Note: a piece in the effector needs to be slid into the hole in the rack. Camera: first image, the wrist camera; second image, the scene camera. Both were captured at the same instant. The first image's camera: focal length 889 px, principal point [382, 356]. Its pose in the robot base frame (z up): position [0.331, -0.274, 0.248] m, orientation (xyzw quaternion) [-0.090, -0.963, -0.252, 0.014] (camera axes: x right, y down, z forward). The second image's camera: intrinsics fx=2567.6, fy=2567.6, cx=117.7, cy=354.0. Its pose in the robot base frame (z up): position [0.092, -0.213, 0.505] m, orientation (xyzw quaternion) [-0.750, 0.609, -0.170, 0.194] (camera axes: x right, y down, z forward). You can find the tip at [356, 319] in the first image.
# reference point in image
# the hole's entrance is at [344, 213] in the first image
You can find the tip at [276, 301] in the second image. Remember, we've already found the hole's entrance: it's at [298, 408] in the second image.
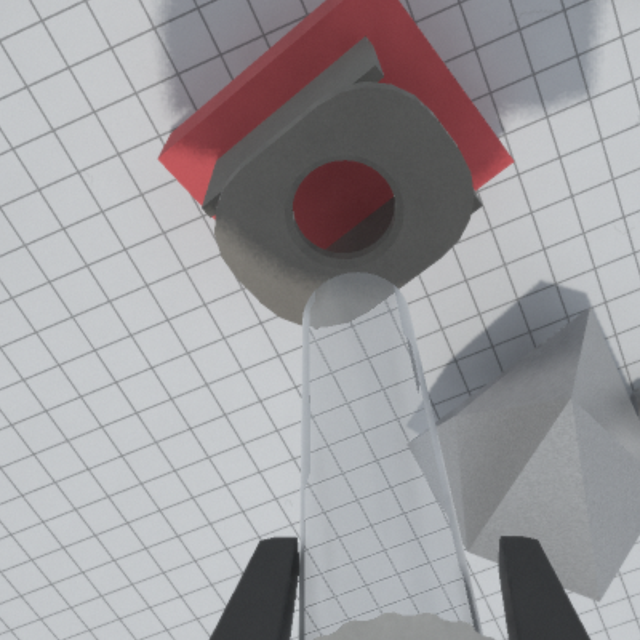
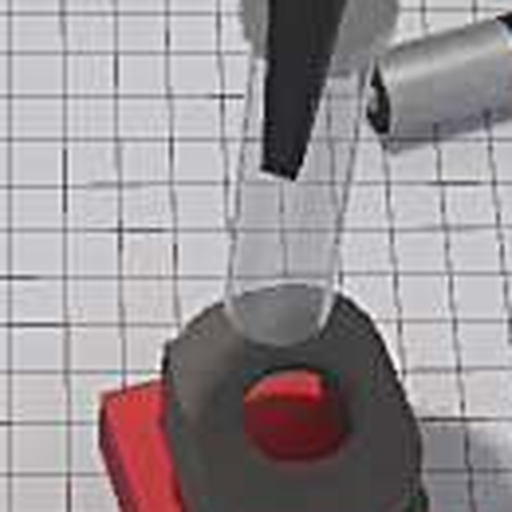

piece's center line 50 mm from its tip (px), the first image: [374, 485]
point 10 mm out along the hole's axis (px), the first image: [346, 230]
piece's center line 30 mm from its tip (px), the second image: [289, 212]
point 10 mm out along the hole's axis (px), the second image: [302, 383]
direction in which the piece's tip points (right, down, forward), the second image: [-0.02, 0.50, 0.87]
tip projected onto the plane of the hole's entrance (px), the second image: [262, 399]
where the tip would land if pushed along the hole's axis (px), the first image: [348, 244]
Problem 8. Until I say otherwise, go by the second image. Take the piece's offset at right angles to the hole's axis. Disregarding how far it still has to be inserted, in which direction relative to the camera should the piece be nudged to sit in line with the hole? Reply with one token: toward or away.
toward
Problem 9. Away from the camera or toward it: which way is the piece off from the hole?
away
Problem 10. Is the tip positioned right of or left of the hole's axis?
left
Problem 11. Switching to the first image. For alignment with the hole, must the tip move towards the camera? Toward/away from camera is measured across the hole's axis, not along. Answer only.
yes
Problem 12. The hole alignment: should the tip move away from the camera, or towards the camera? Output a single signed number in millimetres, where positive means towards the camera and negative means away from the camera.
7.1
